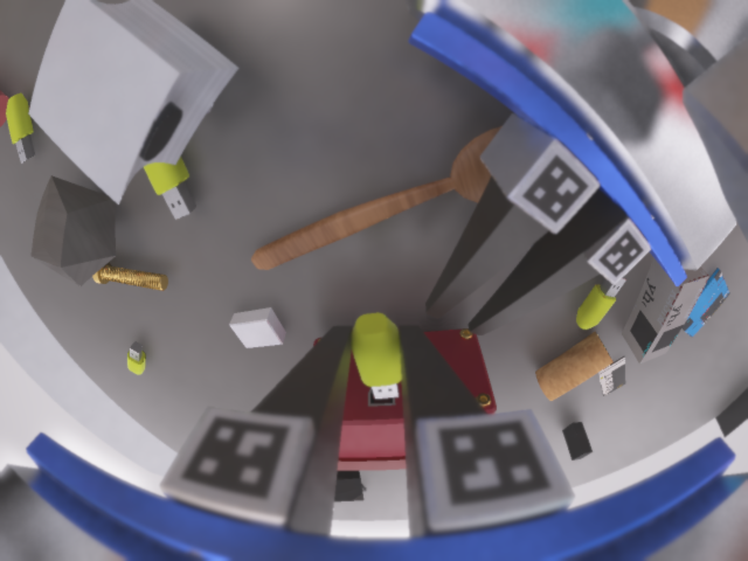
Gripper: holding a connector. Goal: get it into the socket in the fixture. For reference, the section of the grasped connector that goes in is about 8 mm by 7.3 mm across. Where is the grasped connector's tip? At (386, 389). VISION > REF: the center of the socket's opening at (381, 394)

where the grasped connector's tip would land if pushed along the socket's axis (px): (387, 401)
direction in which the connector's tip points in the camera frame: [0.12, 0.76, 0.64]
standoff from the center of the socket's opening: 10 mm
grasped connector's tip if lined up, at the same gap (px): (379, 382)

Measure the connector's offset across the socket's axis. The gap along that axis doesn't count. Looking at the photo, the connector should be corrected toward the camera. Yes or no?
No

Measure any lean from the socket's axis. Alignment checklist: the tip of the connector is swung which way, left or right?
right

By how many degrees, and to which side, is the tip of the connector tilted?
3° to the right
